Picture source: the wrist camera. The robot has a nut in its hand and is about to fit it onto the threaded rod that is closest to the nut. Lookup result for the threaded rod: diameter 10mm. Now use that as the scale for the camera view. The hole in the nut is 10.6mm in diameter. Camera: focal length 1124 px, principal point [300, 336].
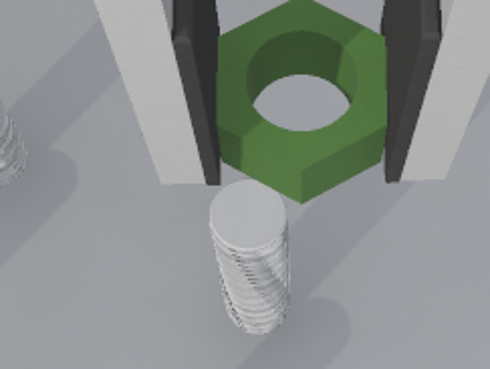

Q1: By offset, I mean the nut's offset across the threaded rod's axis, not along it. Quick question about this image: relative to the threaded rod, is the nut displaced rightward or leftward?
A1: It's displaced rightward.
